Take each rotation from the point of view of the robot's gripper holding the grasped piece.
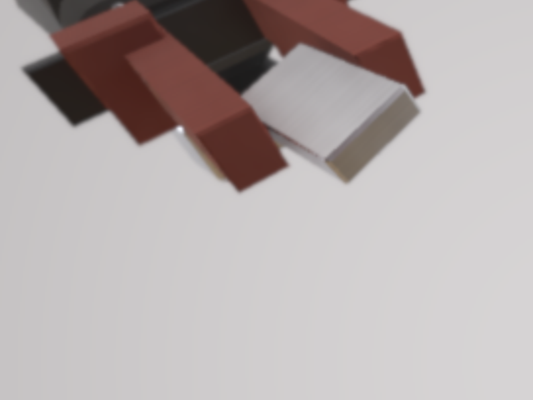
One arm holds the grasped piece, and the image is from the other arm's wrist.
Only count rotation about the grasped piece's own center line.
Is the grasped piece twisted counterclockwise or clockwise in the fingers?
Clockwise
